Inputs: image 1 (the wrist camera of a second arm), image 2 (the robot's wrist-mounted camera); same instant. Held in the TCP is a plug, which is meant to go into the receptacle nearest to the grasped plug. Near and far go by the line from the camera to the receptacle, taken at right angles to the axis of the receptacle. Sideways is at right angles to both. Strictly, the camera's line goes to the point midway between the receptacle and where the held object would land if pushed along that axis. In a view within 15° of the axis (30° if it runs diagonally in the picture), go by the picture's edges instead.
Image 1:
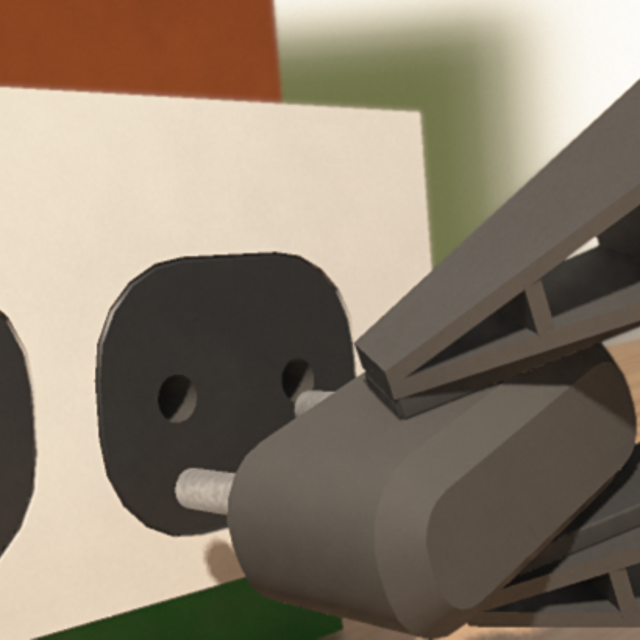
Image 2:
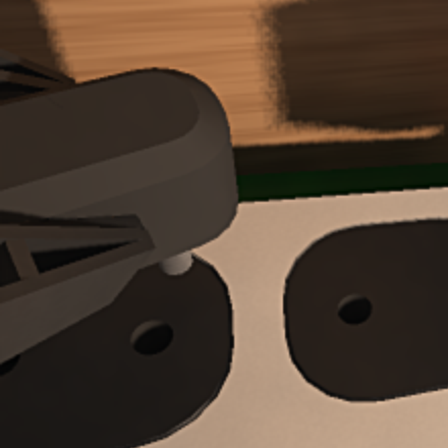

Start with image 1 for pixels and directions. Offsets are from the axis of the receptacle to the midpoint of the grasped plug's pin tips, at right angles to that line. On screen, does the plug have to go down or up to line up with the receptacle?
Up
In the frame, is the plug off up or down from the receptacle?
down
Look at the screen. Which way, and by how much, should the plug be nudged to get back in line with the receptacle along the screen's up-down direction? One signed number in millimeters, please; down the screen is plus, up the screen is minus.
-7 mm
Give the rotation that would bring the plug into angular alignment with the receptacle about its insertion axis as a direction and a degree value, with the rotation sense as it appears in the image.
clockwise 20 deg
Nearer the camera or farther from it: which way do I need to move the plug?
Farther from it.
